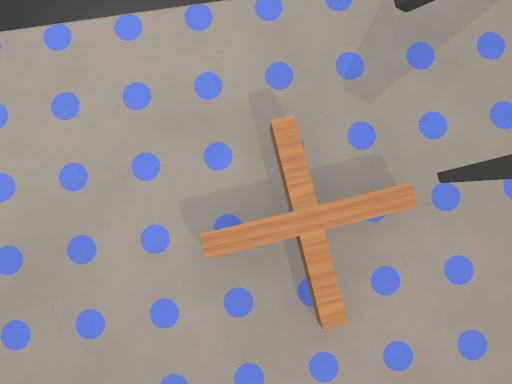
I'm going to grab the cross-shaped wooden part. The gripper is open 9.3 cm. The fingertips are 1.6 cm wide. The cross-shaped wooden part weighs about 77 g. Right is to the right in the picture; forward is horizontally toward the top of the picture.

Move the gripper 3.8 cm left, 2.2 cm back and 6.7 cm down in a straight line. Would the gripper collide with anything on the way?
Yes
